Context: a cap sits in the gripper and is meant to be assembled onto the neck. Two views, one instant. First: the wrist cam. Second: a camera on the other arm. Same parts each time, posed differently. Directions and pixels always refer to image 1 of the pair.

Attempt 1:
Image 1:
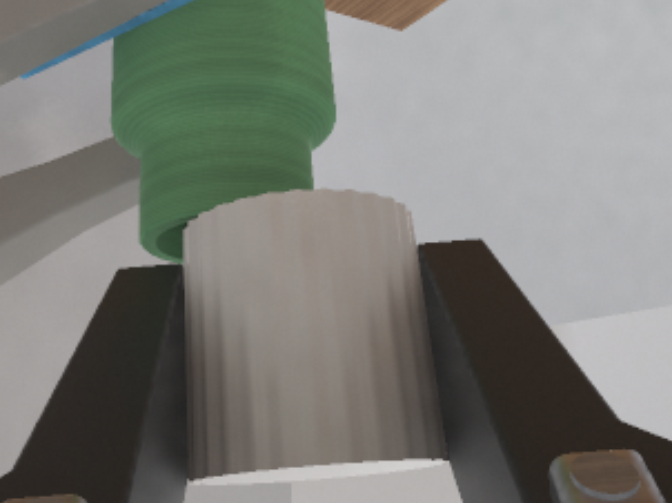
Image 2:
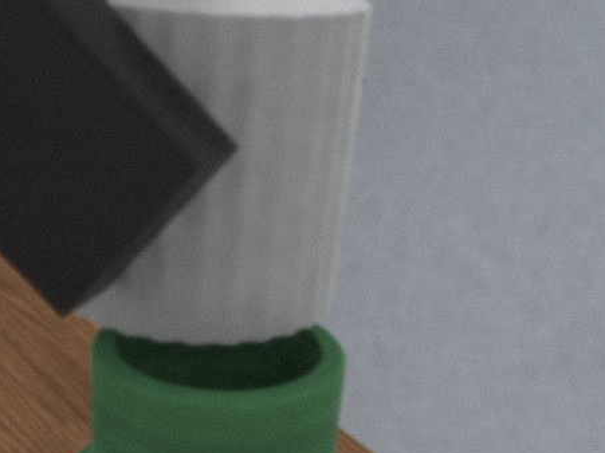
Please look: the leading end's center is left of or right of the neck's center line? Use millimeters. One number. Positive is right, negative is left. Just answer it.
9.5
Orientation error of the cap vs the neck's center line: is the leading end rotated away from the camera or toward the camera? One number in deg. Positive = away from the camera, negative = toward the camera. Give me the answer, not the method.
-1
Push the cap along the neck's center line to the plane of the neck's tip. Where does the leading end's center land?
(297, 218)
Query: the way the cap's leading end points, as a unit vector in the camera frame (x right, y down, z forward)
[-0.07, -0.88, 0.46]

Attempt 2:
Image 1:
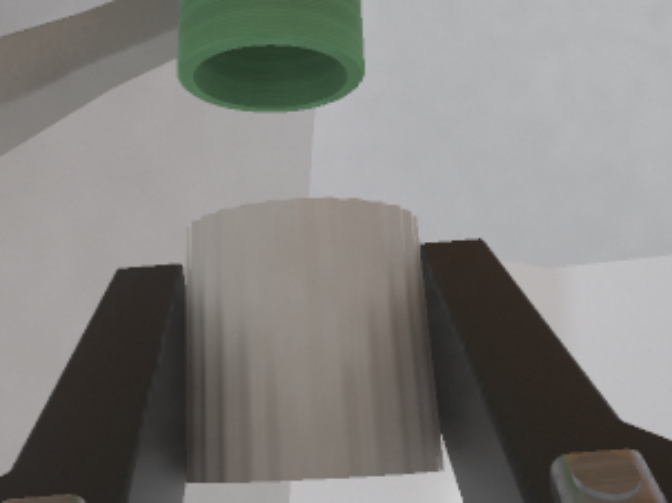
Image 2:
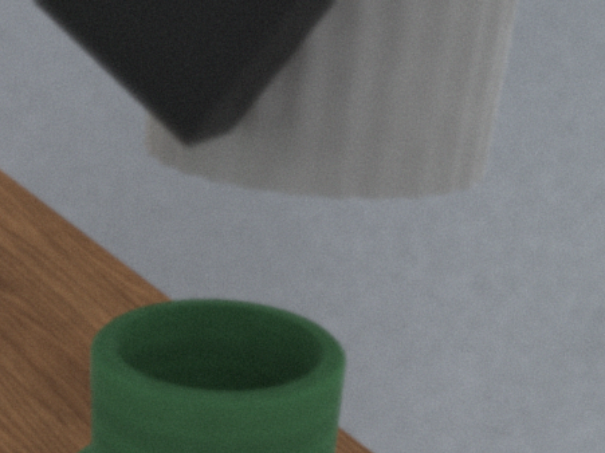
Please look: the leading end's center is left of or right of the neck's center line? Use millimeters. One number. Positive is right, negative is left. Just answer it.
3.8
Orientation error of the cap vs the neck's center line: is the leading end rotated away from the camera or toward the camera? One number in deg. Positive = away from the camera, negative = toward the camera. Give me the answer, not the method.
-1
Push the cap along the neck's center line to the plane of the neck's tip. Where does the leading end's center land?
(299, 97)
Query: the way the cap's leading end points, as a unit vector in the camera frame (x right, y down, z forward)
[-0.04, -0.92, 0.40]
